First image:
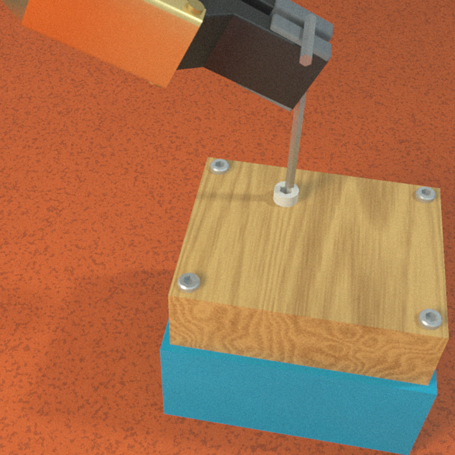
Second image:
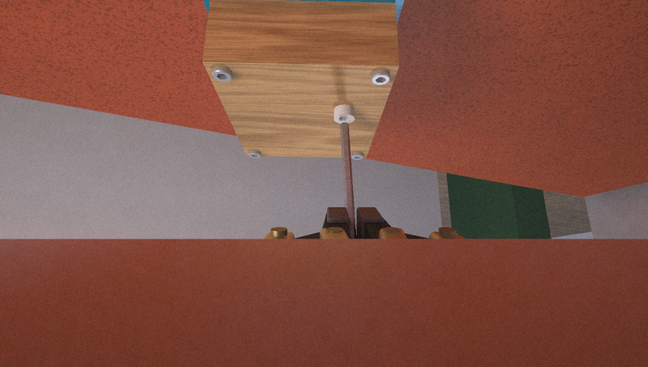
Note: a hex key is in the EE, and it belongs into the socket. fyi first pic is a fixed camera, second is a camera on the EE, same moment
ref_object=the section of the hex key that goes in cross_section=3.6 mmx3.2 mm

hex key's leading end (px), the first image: (289, 186)
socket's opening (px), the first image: (286, 189)
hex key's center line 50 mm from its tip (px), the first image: (305, 58)
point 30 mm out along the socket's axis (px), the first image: (295, 121)
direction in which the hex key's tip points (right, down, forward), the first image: [-0.04, 0.73, 0.69]
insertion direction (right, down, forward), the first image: [-0.03, 0.69, 0.72]
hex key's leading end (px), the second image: (344, 123)
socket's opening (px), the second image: (344, 119)
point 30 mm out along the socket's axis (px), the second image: (344, 188)
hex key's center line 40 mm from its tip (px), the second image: (350, 218)
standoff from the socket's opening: 2 mm
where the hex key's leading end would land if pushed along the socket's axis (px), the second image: (344, 120)
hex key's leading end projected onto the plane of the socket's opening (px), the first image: (288, 189)
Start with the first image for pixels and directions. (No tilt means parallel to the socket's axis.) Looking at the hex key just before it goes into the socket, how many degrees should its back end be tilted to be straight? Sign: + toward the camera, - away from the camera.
+2.9°
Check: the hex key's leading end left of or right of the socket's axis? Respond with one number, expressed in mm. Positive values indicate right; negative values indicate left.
+1
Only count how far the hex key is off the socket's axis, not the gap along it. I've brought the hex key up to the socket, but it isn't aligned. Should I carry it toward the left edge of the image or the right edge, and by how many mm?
The left edge, 1 mm
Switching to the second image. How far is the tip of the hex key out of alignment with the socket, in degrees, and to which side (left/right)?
2.9 degrees, left
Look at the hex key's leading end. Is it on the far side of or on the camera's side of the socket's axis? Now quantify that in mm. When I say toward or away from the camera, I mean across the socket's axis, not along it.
far side, 1 mm
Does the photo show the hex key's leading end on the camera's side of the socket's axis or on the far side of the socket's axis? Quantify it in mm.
far side, 1 mm
